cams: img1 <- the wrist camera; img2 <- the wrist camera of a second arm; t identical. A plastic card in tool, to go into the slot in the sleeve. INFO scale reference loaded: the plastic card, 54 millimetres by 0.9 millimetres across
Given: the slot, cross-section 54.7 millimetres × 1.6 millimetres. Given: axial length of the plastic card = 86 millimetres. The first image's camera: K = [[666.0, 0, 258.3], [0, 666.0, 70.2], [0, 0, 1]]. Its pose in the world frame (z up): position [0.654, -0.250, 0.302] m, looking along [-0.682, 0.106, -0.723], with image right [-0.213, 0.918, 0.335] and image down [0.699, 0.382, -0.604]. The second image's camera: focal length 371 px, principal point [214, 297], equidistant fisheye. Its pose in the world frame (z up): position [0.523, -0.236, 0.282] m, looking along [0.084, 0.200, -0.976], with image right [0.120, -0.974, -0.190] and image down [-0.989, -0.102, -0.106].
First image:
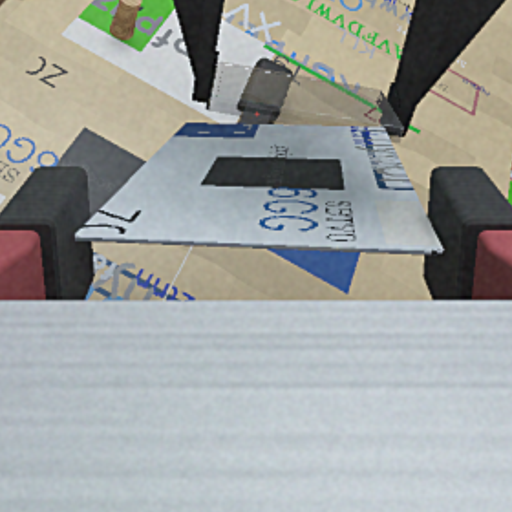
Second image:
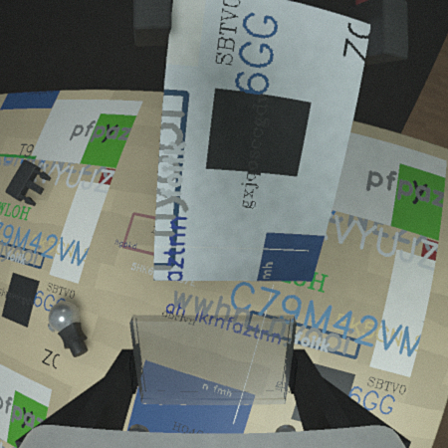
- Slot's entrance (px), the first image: [306, 119]
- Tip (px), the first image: [283, 126]
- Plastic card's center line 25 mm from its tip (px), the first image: [278, 147]
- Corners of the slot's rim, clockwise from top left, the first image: [218, 101], [393, 132], [392, 137], [217, 106]
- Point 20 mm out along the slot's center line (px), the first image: [311, 144]
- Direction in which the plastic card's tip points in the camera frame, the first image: [0.09, -0.12, 0.99]
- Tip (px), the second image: [236, 280]
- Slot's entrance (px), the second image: [213, 318]
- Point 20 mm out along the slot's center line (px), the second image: [212, 264]
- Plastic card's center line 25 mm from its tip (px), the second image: [249, 208]
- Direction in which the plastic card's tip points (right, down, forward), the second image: [-0.11, 0.82, 0.56]
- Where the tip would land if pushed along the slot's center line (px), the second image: [235, 321]
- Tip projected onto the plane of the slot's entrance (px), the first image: [282, 108]

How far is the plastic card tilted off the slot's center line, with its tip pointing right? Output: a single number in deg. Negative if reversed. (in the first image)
4

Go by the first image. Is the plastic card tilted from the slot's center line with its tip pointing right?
Yes

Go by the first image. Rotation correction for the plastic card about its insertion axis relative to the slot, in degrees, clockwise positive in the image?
+10

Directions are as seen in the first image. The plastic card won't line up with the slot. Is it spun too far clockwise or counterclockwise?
It's spun 10° too far counterclockwise.

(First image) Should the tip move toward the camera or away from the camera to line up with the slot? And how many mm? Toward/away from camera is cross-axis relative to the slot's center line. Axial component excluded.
Away, 4.7 mm

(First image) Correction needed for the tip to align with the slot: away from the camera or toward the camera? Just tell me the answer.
Away

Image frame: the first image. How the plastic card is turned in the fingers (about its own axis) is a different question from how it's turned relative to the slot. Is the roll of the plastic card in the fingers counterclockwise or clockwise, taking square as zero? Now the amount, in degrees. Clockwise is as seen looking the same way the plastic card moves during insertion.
0°

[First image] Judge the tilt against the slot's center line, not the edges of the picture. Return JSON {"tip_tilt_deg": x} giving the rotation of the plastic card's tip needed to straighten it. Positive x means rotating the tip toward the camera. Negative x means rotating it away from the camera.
{"tip_tilt_deg": 9}

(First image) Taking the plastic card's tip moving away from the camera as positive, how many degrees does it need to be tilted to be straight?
-9°
